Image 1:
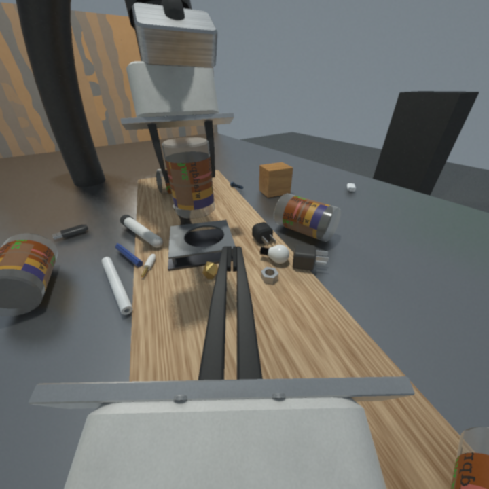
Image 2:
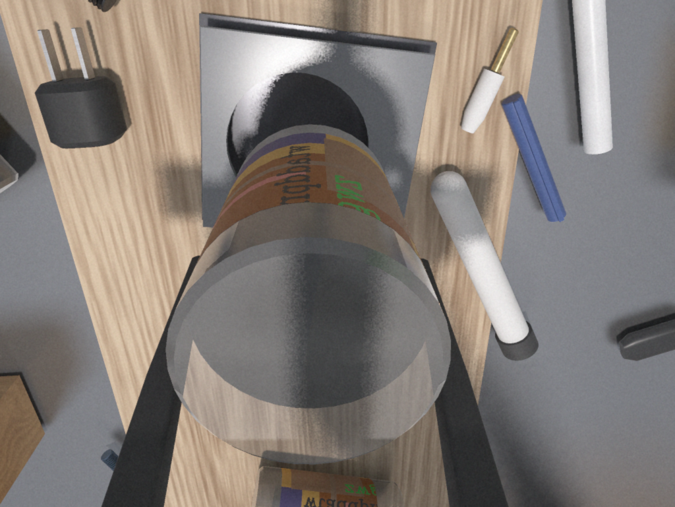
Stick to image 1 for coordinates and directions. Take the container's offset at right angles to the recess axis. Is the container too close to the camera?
No.
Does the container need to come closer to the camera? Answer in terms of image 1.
Yes.
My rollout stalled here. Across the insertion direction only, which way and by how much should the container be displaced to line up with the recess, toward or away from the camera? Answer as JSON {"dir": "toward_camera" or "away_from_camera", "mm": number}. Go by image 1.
{"dir": "toward_camera", "mm": 8.1}
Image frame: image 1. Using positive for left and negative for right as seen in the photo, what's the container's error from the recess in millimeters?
+7.1 mm
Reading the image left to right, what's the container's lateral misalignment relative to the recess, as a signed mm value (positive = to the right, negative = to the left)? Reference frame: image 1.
-7.1 mm
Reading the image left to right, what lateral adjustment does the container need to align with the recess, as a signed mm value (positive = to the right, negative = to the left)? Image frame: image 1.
+7.1 mm
